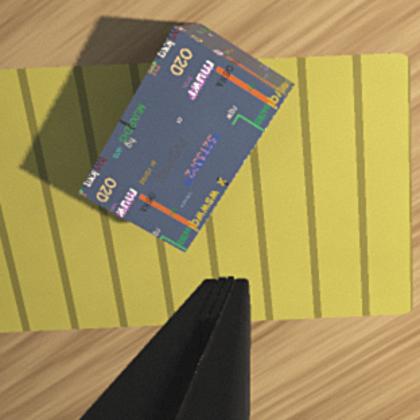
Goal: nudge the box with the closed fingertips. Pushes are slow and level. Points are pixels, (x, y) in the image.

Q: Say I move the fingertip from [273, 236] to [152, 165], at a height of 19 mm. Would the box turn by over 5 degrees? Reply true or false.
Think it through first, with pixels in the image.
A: In the image, it goes mostly left.
The center of mass is at [193, 135].
The push's line passes below the center of mass.
Pushing left, below the center of mass, turns it clockwise.
Answer: true
